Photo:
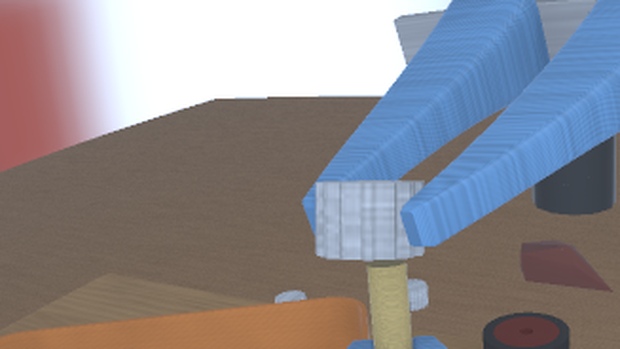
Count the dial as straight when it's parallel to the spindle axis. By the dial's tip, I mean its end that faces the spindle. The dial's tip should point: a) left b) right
b
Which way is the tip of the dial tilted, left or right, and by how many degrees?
Left, 5 degrees
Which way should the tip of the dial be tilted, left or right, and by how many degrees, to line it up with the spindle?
Right, 5 degrees
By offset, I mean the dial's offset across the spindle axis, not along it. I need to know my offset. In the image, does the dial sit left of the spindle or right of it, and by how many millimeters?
Left of it, 3.0 mm
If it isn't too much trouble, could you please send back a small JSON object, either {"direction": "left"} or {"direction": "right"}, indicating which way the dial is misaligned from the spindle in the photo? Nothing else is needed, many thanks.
{"direction": "left"}
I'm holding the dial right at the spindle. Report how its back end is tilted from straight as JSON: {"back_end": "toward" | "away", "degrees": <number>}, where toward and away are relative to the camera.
{"back_end": "away", "degrees": 4}
